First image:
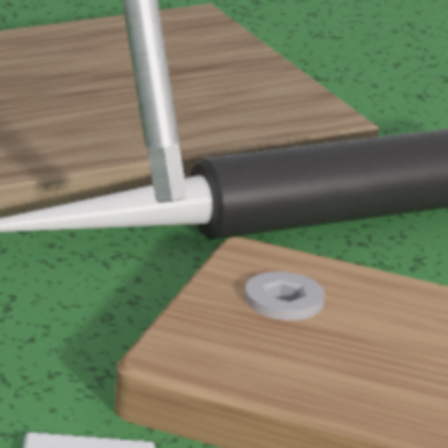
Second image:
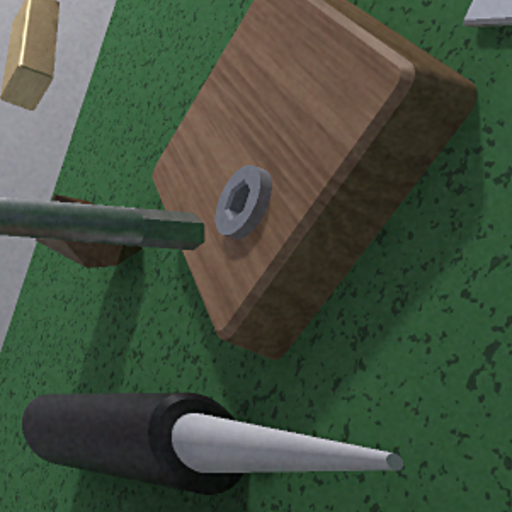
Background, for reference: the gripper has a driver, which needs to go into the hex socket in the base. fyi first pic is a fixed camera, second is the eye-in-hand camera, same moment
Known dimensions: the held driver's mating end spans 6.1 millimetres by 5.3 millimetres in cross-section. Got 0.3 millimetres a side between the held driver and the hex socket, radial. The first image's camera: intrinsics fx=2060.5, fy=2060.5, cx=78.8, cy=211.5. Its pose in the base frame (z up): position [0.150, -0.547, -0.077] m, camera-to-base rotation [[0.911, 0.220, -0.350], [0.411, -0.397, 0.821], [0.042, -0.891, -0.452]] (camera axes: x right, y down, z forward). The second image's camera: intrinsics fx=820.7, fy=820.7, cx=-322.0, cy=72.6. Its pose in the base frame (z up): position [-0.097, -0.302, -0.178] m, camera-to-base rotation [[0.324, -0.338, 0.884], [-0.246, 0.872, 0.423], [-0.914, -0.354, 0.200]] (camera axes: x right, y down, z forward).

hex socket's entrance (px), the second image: x=237, y=199
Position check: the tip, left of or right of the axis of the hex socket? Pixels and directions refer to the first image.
left
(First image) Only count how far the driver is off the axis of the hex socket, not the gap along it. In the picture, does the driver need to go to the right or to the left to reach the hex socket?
It needs to go to the right.
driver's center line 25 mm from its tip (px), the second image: x=41, y=219
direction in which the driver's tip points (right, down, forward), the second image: [1.00, 0.08, 0.00]
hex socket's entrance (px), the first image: x=285, y=290
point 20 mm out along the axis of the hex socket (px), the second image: x=125, y=158
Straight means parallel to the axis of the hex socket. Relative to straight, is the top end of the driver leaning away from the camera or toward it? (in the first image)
It leans 15 degrees away from the camera.
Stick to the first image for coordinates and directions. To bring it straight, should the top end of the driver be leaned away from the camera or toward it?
Lean it 15 degrees toward the camera.
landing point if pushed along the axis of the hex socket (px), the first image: x=166, y=263
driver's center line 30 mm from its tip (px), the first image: x=144, y=31
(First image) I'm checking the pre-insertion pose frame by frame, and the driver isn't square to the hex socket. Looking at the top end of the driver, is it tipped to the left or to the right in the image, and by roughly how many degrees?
To the left, about 13°
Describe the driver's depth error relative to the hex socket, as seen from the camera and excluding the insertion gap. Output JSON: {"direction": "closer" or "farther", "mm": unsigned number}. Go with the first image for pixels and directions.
{"direction": "farther", "mm": 6.4}
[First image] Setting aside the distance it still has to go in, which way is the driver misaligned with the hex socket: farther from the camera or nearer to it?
Farther
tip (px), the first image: x=171, y=200
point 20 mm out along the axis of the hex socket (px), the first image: x=295, y=187
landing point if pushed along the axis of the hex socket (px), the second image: x=277, y=262
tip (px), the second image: x=195, y=231
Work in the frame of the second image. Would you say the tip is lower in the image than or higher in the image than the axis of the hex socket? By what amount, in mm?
lower, 7.6 mm
